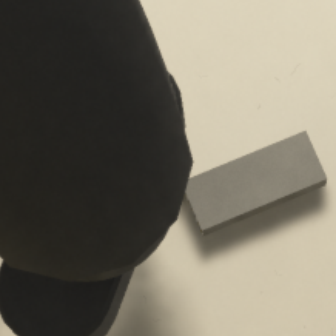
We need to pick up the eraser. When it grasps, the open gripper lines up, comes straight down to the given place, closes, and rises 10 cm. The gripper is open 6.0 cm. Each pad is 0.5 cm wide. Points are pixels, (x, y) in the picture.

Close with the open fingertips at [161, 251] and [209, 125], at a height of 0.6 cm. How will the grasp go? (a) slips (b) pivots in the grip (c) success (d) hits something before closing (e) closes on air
a
